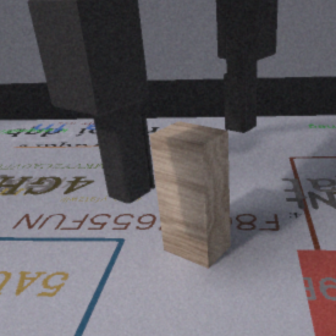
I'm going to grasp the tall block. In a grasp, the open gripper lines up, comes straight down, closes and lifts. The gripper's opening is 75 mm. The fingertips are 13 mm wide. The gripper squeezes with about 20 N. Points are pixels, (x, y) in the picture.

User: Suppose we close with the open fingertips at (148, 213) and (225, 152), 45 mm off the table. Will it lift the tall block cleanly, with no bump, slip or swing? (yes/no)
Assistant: yes
